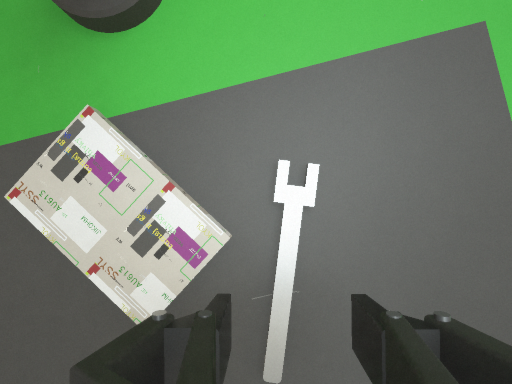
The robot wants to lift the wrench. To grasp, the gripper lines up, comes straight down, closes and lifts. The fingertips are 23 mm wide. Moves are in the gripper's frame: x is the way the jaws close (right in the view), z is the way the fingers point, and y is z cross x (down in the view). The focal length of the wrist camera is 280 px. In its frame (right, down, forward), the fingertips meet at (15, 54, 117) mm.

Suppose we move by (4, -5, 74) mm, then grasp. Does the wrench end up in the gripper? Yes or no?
No

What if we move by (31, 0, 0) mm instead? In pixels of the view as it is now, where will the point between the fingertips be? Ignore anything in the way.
(366, 321)

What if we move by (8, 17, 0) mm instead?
(311, 361)
